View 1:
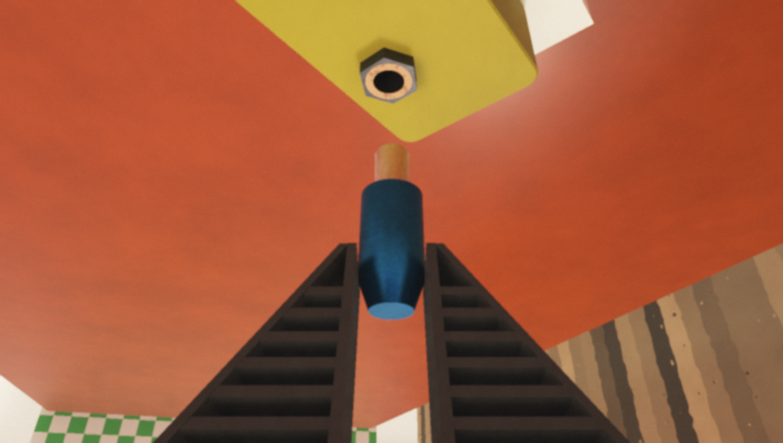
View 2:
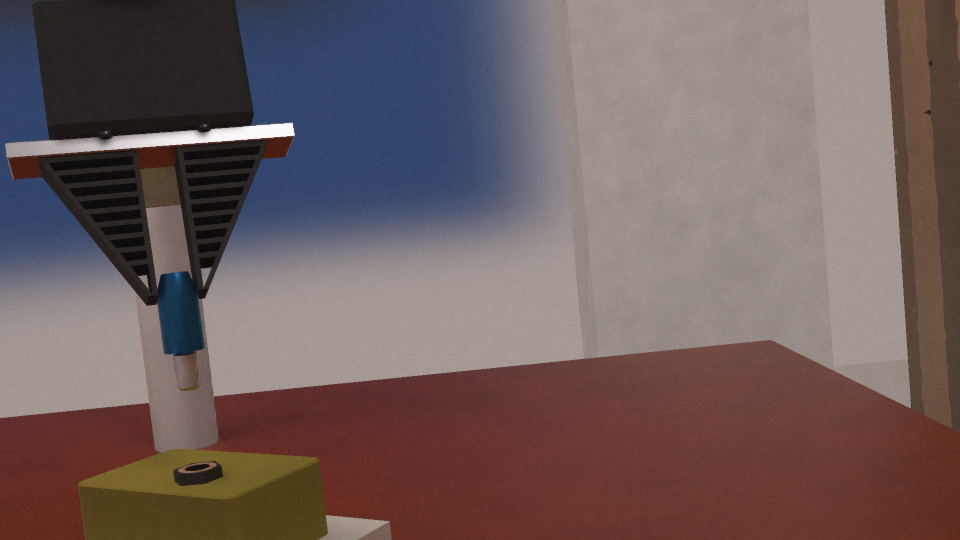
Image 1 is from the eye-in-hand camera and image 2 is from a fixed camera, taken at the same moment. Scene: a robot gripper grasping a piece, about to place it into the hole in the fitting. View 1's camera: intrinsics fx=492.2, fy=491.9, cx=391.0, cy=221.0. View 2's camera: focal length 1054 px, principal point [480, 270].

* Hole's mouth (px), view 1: [388, 82]
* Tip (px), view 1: [392, 150]
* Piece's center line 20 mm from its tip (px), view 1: [391, 219]
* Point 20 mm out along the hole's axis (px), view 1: [388, 136]
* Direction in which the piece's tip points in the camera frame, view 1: [0.00, -0.85, 0.53]
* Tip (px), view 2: [189, 389]
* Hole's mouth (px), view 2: [197, 467]
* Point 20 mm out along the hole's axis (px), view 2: [190, 412]
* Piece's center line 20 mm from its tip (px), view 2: [182, 334]
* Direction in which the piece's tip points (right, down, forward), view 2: [0.11, 0.99, 0.06]
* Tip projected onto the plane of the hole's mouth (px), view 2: [198, 464]
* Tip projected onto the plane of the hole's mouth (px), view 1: [392, 71]
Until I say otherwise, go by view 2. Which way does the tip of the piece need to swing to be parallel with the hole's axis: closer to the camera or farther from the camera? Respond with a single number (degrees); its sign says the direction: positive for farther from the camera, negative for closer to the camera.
1
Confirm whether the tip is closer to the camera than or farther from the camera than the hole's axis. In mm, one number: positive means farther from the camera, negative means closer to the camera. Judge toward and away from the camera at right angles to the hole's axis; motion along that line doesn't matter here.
4
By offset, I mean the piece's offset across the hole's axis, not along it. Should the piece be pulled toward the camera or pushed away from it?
pulled
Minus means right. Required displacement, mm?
1 mm
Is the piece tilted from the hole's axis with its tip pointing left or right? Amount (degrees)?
0 deg
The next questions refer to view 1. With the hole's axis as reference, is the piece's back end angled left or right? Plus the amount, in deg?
0 deg
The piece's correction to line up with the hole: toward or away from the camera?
Away
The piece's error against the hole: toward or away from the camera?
Toward
